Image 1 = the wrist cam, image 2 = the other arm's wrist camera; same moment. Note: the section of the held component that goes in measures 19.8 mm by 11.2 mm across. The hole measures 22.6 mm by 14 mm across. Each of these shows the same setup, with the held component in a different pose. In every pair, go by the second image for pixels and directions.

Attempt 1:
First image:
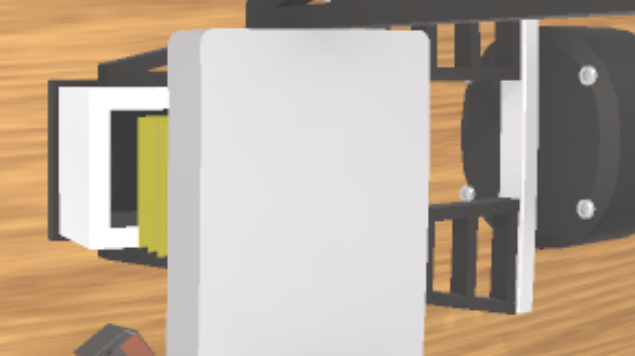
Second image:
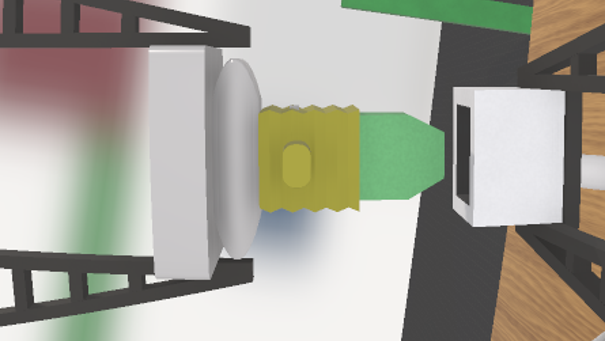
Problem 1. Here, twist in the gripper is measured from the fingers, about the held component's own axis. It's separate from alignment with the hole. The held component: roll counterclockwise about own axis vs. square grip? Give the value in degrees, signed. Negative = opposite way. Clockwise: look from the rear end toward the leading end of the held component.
0
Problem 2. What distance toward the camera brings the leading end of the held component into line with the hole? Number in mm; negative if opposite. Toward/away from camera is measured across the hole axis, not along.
0.0
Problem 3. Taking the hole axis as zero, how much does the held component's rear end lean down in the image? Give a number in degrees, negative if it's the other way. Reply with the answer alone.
0
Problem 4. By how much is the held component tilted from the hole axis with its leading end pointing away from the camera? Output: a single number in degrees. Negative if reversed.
0
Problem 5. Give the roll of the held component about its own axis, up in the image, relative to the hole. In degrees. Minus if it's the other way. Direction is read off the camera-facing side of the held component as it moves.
0
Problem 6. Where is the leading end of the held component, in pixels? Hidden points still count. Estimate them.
[441, 153]
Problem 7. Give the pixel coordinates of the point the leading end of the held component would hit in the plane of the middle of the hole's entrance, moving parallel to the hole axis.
[463, 153]
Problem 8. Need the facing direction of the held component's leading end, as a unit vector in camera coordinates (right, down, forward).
[0.99, 0.00, 0.10]

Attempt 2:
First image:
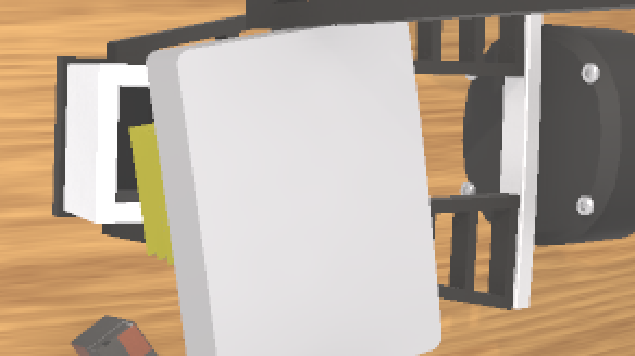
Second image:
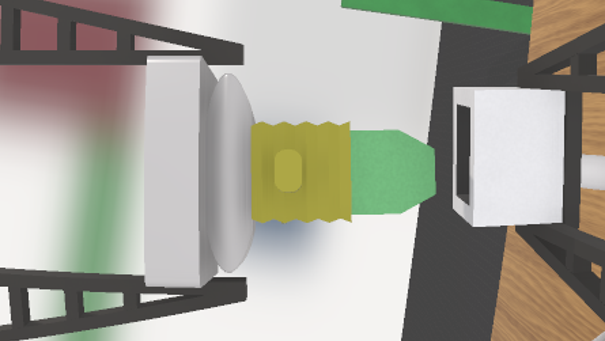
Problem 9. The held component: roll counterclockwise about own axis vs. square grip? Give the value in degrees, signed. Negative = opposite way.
9
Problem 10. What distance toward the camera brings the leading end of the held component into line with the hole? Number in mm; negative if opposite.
2.5
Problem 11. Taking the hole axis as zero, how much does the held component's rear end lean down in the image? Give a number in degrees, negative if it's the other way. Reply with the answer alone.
0
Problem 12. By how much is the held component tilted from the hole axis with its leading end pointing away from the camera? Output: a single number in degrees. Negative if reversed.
0
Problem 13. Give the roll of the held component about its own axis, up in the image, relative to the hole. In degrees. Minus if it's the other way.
11
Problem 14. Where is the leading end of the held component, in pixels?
[432, 172]
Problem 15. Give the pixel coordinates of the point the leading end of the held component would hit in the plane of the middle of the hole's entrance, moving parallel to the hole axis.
[461, 171]
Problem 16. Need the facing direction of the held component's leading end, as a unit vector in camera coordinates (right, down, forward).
[0.99, 0.00, 0.10]

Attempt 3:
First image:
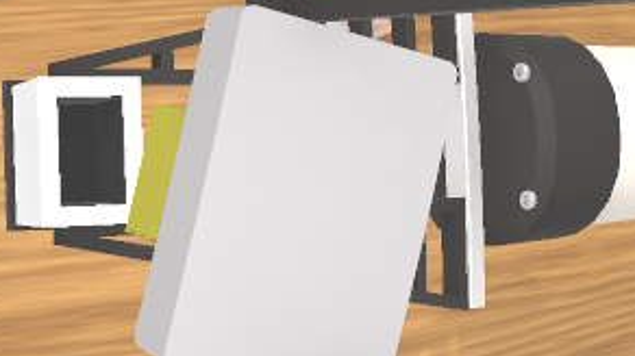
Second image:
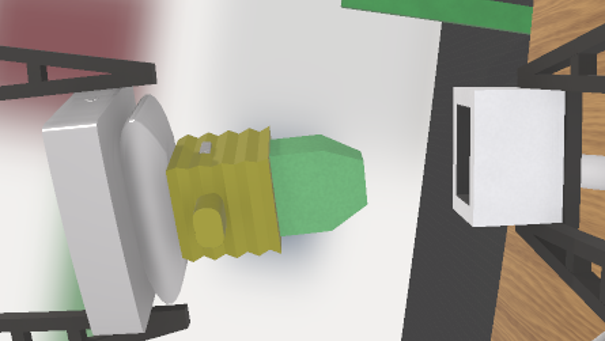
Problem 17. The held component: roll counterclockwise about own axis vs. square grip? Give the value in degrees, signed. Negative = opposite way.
-14
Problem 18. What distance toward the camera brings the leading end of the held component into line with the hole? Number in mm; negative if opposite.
-4.1
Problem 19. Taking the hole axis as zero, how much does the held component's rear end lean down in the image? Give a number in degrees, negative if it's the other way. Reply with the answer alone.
6
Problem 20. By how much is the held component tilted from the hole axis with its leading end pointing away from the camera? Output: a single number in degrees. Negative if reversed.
-1
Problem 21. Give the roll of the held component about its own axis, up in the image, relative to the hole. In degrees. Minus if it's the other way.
-14
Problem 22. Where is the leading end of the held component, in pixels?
[364, 177]
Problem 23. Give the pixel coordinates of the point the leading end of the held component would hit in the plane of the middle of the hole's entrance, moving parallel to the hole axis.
[467, 175]
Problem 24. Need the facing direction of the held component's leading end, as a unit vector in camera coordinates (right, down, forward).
[0.99, -0.10, 0.10]

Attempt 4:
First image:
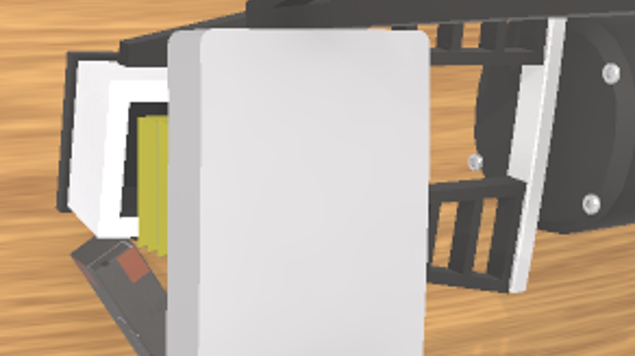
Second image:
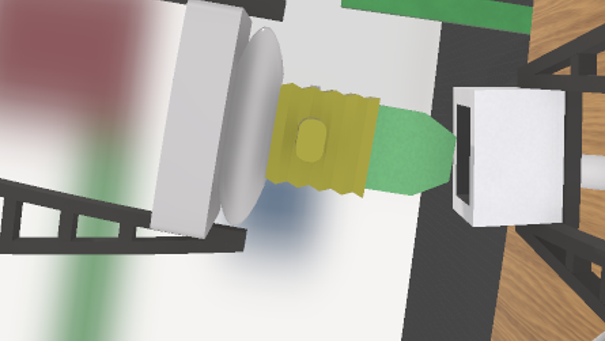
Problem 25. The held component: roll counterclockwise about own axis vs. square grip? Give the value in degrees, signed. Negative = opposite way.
0
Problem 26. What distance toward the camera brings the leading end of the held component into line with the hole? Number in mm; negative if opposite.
2.1
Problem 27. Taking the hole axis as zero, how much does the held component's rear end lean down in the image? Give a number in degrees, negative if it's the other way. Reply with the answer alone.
-10
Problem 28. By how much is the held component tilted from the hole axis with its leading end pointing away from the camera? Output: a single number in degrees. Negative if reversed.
1
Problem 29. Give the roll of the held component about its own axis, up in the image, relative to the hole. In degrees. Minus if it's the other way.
1
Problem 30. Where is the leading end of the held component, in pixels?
[450, 158]
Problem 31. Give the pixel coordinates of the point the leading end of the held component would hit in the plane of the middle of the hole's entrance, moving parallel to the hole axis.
[461, 157]
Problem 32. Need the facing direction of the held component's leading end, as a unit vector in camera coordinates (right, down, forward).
[0.98, 0.18, 0.10]
